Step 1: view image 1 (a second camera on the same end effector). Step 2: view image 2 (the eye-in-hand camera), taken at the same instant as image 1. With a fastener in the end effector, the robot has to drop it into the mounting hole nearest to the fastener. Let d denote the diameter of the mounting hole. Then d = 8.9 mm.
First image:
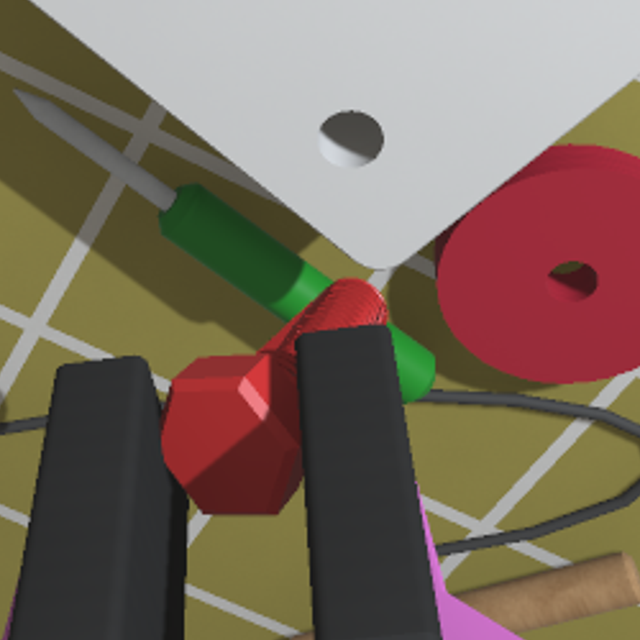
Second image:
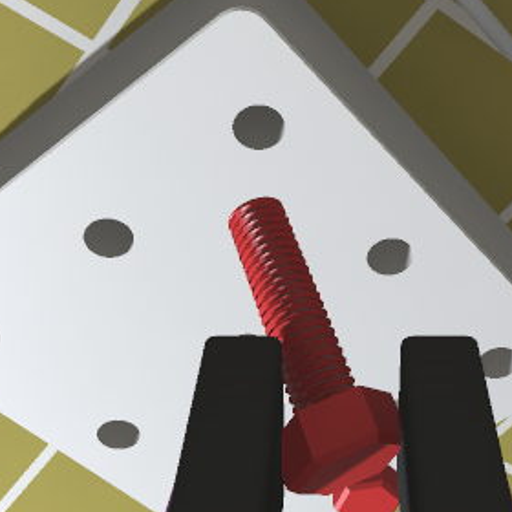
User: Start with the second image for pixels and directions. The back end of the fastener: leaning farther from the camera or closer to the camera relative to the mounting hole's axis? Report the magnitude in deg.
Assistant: Farther, 18°

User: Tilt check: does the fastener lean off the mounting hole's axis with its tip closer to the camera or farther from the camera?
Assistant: Closer

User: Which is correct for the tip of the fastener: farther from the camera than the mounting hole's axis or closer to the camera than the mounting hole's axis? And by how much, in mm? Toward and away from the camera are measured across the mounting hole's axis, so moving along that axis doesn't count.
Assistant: Closer, 4.5 mm

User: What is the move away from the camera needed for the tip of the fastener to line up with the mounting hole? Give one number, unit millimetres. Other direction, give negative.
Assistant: 4.5

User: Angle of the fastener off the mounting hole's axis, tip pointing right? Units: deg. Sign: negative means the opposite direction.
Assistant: -19
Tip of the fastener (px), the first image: (355, 309)
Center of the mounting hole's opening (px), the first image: (350, 139)
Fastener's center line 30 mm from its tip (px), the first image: (242, 427)
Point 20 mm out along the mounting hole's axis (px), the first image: (351, 226)
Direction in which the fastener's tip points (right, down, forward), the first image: [0.44, -0.17, 0.88]
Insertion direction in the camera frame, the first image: [0.09, -0.46, 0.88]
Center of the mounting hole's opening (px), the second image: (258, 127)
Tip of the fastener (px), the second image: (255, 214)
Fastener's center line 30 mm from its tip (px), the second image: (336, 428)
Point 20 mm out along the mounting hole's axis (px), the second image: (256, 198)
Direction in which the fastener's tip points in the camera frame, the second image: [-0.37, -0.69, 0.62]
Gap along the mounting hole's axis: 29.7 mm
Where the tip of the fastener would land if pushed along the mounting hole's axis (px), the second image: (259, 104)
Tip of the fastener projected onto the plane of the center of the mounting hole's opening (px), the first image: (352, 168)
